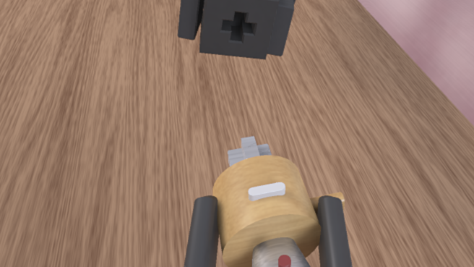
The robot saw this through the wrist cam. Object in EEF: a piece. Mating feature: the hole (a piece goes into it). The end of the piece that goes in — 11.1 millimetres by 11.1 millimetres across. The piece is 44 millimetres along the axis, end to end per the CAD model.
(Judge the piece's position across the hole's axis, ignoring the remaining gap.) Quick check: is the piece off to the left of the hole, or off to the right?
It's off to the left.
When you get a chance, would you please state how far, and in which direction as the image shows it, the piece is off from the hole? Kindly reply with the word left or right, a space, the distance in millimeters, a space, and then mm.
left 1 mm
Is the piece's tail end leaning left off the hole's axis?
no
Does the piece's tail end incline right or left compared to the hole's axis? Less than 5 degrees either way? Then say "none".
right
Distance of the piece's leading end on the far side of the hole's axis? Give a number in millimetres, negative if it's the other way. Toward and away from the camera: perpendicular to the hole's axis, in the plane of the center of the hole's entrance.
+9
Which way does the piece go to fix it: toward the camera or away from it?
Toward the camera, 9 mm.
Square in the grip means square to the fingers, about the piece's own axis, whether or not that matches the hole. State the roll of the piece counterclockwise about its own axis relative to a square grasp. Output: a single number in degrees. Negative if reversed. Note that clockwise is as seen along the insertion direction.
0
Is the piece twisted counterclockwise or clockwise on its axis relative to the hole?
counterclockwise
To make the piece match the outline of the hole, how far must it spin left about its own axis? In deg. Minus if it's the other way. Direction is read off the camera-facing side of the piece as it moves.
-11
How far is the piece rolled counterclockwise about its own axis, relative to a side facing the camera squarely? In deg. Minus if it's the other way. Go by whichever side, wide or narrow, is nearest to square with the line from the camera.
-9
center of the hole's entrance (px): (238, 27)
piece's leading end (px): (247, 151)
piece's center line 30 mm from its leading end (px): (275, 251)
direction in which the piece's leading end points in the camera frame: [-0.23, -0.53, 0.82]
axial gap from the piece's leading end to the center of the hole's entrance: 53 mm
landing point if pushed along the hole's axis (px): (237, 48)
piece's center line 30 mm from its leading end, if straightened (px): (258, 255)
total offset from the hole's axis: 9 mm
